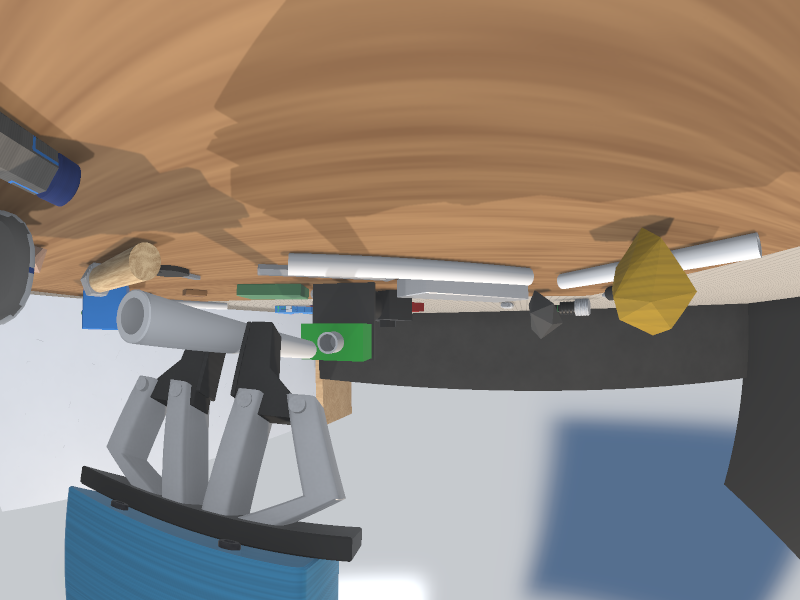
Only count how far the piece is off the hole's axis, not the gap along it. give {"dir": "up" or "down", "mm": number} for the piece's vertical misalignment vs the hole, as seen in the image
{"dir": "down", "mm": 2.4}
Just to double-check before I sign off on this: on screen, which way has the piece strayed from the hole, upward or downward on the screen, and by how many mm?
Downward, 2.4 mm
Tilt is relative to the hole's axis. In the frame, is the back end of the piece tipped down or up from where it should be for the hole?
up
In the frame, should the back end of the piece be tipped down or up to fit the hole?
down
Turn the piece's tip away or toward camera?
toward
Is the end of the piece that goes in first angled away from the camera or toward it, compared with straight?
away
